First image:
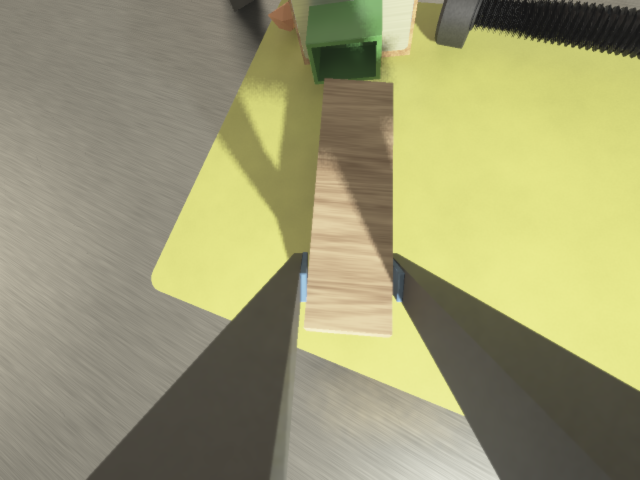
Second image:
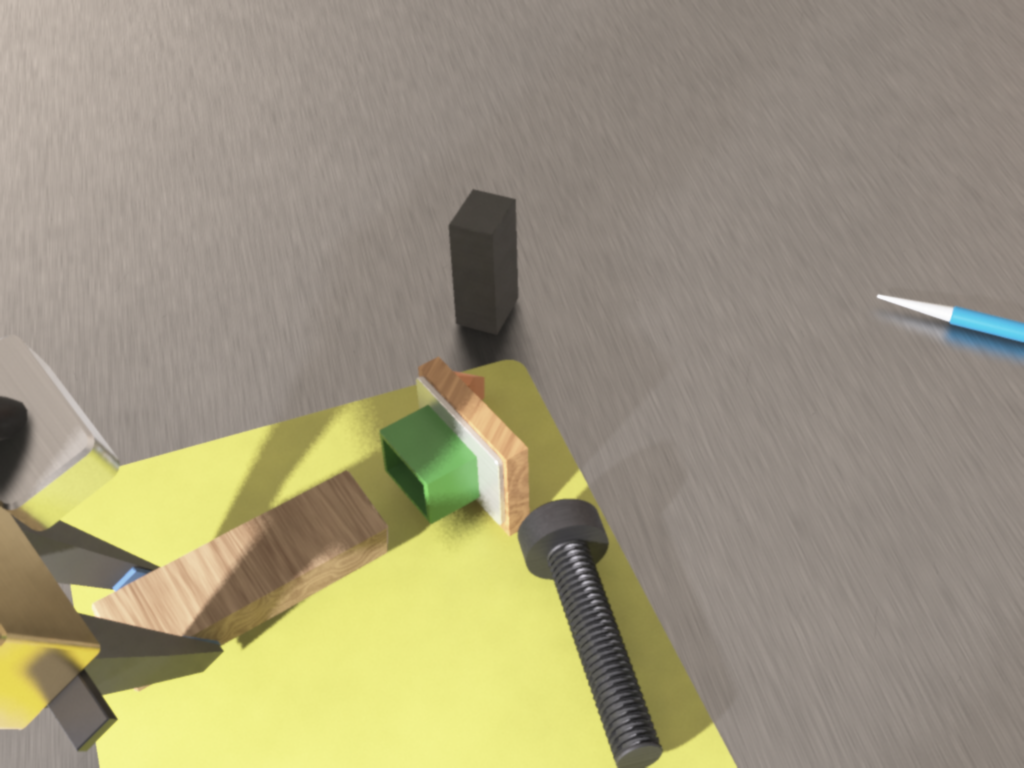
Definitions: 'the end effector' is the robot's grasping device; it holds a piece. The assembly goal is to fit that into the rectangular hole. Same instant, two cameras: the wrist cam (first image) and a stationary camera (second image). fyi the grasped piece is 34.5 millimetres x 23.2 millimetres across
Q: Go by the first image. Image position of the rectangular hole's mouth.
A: (345, 62)
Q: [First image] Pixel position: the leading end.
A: (355, 95)
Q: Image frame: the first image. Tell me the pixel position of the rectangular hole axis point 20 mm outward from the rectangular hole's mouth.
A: (343, 92)
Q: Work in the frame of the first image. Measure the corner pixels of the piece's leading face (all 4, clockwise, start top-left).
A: (326, 78), (390, 82), (381, 110), (325, 107)
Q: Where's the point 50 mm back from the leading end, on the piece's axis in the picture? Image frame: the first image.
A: (351, 179)
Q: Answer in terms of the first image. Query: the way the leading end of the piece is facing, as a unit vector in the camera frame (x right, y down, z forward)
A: [0.08, -0.96, 0.27]
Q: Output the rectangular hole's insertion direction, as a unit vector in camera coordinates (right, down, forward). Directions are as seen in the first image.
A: [0.07, -0.96, 0.27]
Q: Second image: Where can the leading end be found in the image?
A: (368, 510)
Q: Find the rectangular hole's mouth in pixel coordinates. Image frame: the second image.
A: (404, 477)
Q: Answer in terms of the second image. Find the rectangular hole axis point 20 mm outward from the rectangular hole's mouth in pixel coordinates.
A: (367, 498)
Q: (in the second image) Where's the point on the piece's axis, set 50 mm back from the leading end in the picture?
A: (269, 564)
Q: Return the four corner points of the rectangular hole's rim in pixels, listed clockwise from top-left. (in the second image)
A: (382, 437), (423, 484), (427, 517), (386, 470)
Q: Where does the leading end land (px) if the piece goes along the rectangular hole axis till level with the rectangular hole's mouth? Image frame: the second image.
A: (412, 486)
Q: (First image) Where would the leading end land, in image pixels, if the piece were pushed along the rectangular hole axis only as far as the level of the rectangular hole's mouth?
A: (357, 61)
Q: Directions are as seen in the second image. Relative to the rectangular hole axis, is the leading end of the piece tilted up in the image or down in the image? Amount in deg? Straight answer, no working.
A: 0 deg
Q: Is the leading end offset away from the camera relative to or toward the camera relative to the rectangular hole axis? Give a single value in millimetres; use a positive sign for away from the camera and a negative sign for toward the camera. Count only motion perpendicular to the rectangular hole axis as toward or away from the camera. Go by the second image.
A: -4.4
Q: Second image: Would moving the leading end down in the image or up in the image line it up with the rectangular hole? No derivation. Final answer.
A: Up
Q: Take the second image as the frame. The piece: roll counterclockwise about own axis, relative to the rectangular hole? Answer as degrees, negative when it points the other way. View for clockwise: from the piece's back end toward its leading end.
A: -11
